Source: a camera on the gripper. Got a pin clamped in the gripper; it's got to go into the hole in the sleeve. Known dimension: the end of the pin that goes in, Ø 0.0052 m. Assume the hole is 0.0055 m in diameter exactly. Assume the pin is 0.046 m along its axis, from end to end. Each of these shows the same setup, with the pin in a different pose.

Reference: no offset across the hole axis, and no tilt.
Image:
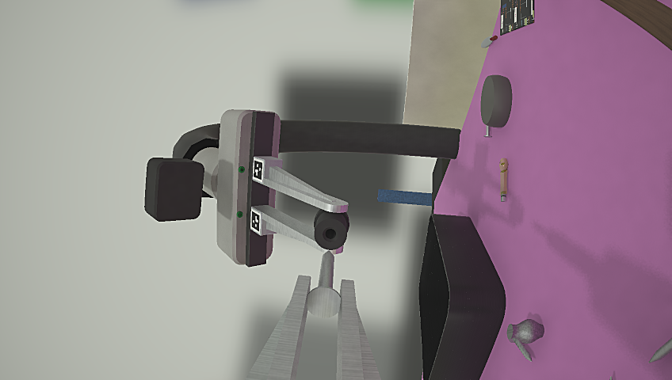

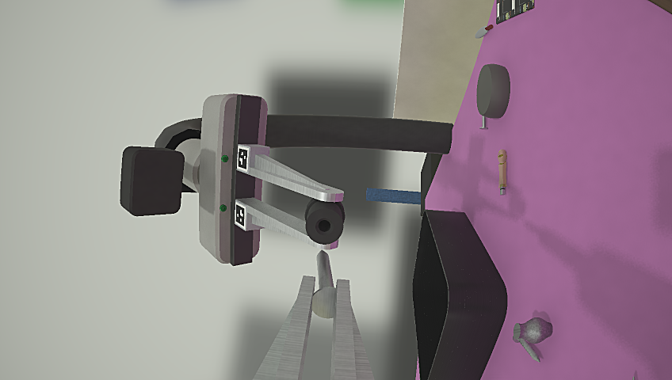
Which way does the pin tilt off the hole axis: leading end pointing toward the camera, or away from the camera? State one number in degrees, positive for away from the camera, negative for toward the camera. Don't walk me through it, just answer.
-1
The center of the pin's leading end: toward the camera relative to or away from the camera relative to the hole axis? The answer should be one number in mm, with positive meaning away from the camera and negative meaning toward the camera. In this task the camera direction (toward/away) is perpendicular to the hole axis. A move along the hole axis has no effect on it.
10
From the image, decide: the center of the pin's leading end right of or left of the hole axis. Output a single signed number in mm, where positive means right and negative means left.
-1
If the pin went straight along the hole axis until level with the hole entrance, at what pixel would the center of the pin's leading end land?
x=322, y=247
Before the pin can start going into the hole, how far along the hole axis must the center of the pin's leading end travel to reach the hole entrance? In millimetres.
4 mm

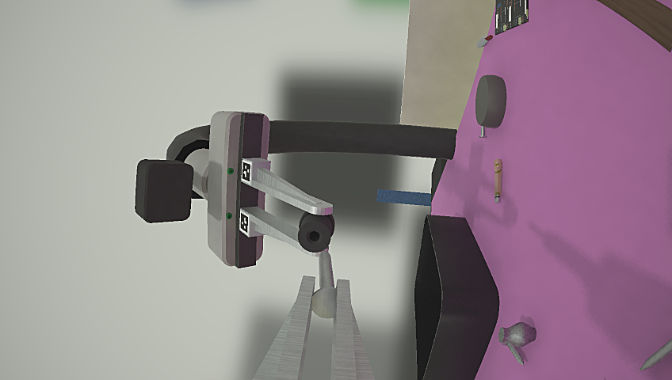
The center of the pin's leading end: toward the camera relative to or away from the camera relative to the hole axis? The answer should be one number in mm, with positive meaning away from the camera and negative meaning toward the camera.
-2
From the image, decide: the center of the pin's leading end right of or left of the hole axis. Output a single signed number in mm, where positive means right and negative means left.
6
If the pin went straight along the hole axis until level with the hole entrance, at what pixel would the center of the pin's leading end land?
x=326, y=234
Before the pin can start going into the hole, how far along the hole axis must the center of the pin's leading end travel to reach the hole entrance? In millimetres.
22 mm

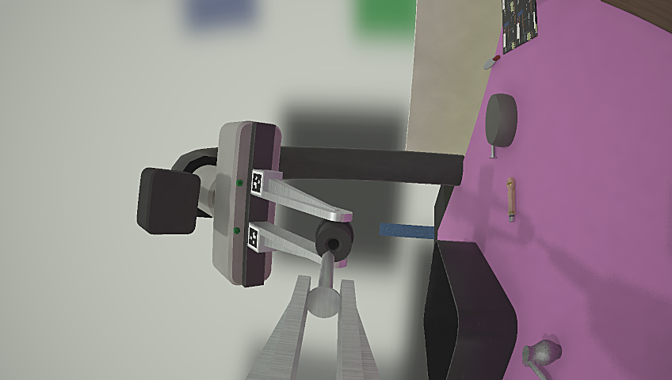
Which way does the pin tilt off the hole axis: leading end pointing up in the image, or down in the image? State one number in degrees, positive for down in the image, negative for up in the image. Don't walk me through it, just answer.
-6
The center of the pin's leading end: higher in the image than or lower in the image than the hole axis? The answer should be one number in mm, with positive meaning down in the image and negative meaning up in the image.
1
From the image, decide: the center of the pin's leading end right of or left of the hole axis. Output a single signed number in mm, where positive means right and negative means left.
-2
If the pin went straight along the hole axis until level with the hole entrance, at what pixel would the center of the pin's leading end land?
x=329, y=247
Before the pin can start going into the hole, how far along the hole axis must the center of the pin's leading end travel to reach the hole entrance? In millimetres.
Unclear from nearly end-on: probably 0 to 11 mm. A look from the side would help.

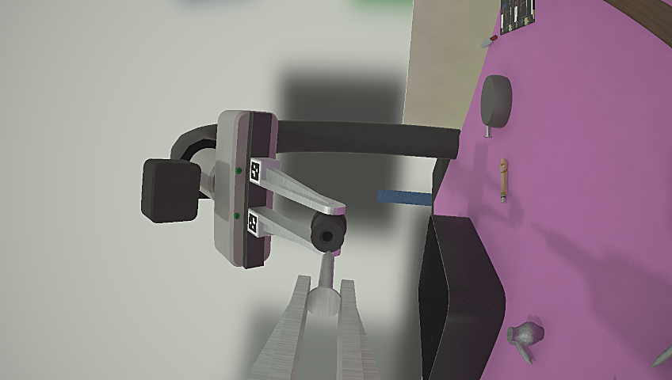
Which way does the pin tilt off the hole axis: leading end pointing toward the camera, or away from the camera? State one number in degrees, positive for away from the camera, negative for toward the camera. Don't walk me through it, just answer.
0
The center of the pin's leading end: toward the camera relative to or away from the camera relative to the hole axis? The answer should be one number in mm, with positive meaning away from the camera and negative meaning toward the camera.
-1
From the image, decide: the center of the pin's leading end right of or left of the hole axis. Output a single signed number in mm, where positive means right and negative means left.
1
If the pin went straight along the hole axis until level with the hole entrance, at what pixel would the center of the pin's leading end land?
x=330, y=236
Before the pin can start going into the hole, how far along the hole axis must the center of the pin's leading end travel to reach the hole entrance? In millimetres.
20 mm

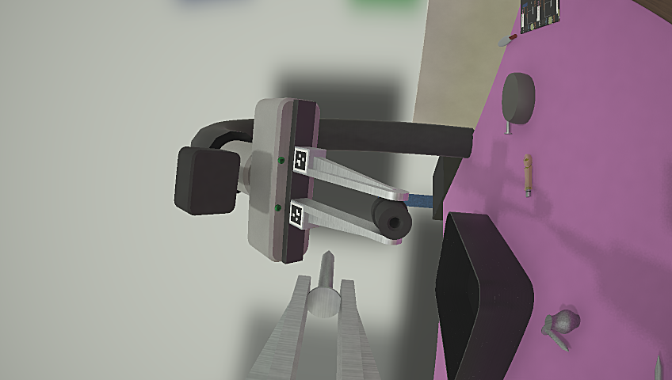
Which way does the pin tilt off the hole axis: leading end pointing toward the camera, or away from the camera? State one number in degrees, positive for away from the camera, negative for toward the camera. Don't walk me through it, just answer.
0
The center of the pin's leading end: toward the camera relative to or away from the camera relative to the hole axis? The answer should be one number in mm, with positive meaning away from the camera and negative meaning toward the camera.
1
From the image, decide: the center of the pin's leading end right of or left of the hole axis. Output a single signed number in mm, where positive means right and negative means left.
-33
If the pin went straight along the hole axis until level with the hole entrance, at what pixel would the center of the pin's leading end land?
x=329, y=239
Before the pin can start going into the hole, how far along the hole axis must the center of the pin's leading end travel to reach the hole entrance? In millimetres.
16 mm

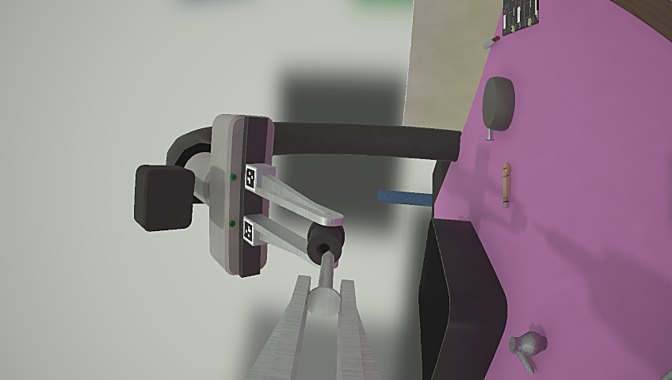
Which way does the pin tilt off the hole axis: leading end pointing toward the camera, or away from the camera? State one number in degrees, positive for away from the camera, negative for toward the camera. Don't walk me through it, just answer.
0
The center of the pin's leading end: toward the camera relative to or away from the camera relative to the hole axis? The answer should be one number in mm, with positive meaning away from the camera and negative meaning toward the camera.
-4
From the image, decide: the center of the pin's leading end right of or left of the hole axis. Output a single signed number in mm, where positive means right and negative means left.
2
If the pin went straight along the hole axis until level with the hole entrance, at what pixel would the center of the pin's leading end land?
x=329, y=242
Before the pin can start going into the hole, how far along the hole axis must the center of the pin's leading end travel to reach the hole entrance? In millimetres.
11 mm

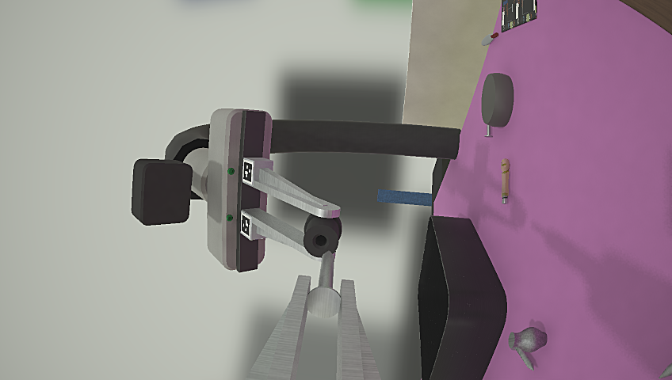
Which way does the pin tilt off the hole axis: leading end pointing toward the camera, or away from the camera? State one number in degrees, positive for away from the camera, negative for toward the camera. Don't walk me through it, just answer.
0
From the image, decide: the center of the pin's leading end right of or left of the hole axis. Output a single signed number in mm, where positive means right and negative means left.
4
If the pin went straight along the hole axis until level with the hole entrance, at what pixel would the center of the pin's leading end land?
x=329, y=242
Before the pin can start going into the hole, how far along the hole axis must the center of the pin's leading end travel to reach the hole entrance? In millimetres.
11 mm
